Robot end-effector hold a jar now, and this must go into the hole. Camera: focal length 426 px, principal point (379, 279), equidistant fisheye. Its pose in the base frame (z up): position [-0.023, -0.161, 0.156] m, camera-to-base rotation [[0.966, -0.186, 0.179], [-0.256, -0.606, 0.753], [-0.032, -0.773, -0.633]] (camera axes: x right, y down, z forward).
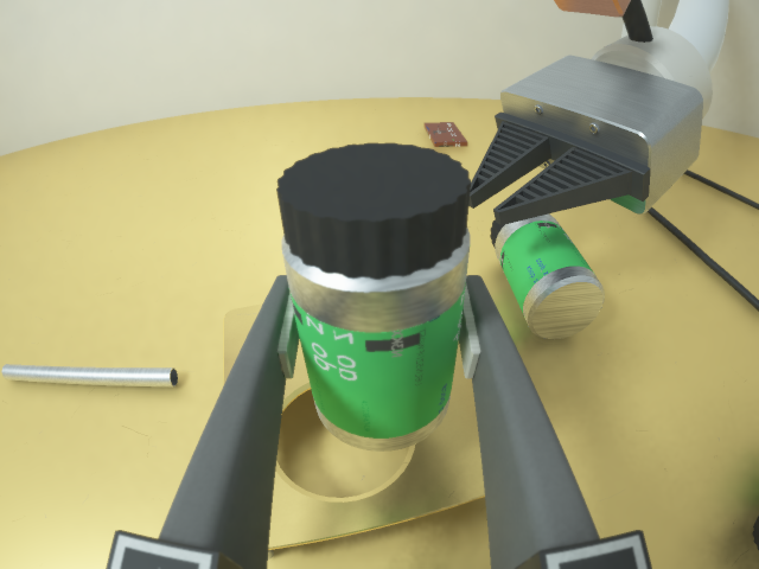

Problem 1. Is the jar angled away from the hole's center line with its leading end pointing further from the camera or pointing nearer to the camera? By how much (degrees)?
2° nearer

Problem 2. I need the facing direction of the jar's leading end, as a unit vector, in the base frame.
[-0.01, -0.03, -1.00]

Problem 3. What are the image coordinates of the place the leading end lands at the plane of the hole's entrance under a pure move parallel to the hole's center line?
(383, 432)

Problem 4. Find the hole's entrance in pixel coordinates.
(340, 433)

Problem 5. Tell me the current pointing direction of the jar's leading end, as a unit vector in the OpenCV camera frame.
[0.03, 0.79, 0.61]

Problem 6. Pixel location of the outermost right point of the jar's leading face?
(440, 389)

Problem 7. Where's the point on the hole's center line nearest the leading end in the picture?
(333, 398)

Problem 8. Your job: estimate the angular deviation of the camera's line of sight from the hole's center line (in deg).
31

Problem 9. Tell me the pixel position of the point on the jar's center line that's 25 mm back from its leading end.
(380, 341)

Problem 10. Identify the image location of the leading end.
(382, 397)

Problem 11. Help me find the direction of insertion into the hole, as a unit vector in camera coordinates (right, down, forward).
[0.03, 0.77, 0.63]

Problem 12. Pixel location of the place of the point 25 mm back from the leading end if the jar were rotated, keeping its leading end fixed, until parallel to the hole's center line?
(379, 344)

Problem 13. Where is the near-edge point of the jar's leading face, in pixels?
(391, 448)

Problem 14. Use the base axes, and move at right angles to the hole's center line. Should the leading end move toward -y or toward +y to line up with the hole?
+y

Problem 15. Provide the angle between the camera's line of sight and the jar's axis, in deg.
37

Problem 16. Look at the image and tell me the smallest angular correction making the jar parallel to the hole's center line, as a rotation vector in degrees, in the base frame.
[2, -1, 0]

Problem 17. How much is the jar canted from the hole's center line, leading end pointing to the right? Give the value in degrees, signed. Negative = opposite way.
0

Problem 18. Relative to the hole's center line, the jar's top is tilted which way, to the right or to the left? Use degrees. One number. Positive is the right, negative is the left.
0

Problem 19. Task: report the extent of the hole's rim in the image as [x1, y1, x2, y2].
[272, 379, 410, 496]
